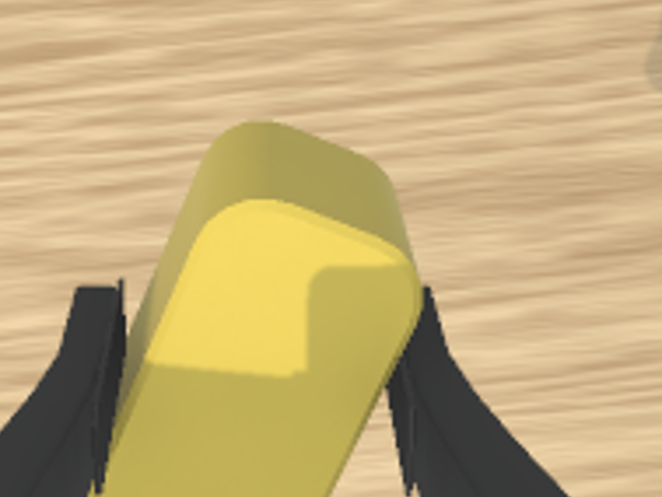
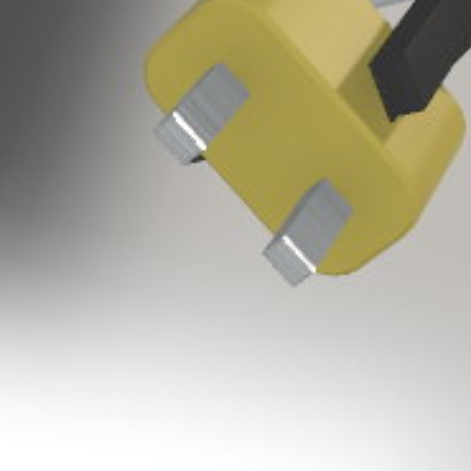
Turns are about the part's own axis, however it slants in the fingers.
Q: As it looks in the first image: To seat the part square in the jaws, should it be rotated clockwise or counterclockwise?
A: Counterclockwise
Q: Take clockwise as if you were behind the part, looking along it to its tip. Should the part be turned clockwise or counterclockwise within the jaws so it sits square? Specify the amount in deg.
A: 23 degrees counterclockwise
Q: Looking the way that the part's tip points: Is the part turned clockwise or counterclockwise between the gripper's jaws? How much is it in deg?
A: 23 degrees clockwise
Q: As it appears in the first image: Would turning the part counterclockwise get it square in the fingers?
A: Yes
